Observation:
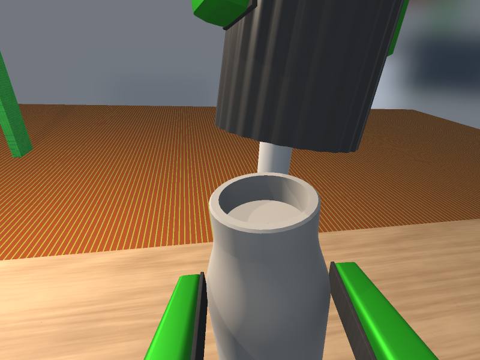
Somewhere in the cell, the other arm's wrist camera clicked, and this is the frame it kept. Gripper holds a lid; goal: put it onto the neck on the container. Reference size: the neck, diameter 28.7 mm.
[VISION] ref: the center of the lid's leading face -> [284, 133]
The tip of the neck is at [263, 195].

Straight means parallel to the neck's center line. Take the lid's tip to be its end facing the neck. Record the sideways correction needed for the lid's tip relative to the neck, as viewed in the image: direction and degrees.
Right, 12°

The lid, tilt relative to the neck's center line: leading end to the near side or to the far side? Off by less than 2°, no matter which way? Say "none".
Near side

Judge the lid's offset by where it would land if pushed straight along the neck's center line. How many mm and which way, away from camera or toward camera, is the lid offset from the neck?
2.7 mm away from the camera.

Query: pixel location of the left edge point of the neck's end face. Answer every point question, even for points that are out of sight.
[211, 196]

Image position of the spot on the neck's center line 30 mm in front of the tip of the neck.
[258, 72]

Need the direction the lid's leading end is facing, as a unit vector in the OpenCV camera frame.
[-0.15, 0.93, 0.33]

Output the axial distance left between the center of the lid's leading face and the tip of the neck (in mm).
15.7 mm

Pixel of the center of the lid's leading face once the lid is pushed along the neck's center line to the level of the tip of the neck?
[283, 190]

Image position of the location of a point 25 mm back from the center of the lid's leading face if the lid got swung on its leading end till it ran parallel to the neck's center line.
[284, 9]
